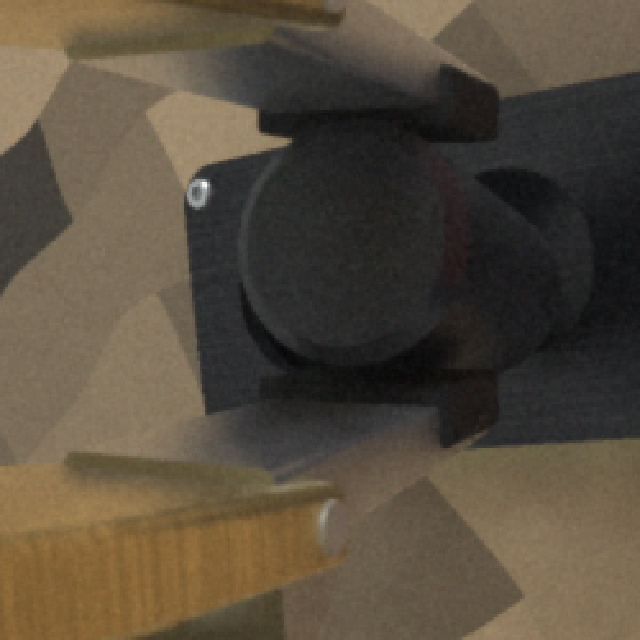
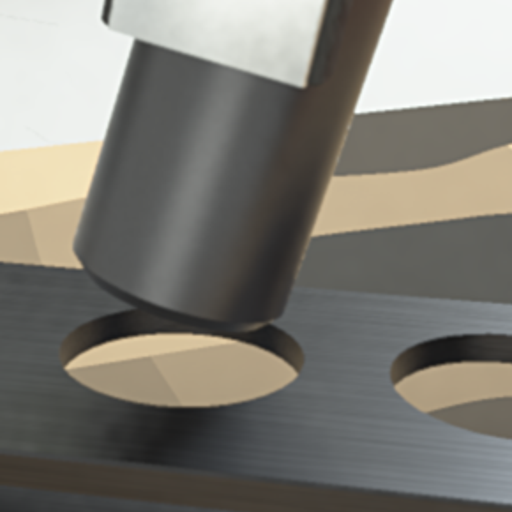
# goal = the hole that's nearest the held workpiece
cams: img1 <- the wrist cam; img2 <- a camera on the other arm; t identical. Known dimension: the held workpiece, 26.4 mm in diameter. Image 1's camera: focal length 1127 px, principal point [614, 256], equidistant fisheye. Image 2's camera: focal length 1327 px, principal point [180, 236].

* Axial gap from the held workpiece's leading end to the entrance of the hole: 9.8 mm
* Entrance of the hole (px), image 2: [181, 351]
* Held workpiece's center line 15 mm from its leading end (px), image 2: [212, 172]
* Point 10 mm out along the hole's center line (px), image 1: [475, 263]
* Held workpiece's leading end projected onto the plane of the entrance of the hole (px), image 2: [172, 365]
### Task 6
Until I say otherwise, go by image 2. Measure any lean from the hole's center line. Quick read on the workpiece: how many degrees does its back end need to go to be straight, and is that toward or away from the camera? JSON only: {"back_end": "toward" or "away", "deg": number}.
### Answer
{"back_end": "toward", "deg": 3}
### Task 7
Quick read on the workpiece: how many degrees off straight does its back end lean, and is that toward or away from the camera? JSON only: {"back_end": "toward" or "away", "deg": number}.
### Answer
{"back_end": "away", "deg": 3}
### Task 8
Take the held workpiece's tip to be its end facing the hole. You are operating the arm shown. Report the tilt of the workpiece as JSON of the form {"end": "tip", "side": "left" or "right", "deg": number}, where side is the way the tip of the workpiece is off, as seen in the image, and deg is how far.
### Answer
{"end": "tip", "side": "left", "deg": 16}
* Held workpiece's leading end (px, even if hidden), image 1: [477, 291]
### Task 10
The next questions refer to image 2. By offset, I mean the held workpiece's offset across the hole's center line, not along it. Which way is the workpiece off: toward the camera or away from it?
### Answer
Toward the camera, 4.1 mm.
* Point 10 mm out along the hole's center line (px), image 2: [183, 276]
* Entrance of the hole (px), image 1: [506, 262]
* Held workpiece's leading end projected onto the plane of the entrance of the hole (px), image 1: [506, 289]
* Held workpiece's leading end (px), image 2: [174, 290]
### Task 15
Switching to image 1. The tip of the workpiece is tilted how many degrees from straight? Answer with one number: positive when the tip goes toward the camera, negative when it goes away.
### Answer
-15°
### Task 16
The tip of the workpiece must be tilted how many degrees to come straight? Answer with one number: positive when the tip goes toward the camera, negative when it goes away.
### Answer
+15°
